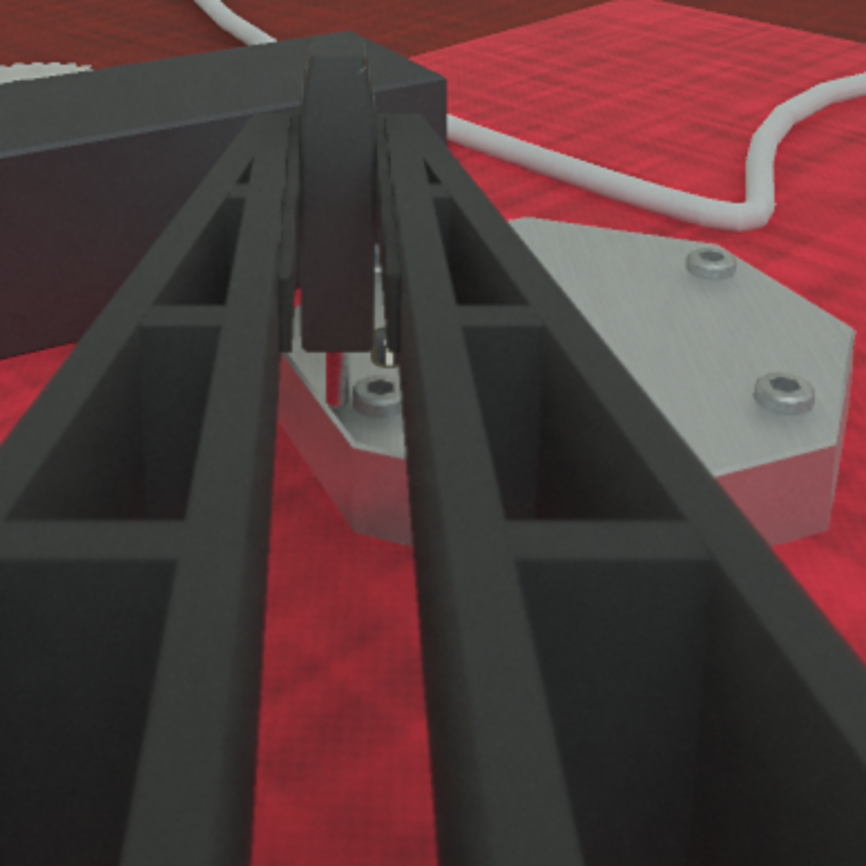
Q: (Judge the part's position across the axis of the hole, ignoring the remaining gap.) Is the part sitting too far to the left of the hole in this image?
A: Yes

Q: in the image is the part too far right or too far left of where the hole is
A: too far left

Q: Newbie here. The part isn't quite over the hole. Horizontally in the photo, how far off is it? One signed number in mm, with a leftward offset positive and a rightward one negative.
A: +5.9 mm

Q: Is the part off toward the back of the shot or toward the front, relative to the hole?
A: Toward the front
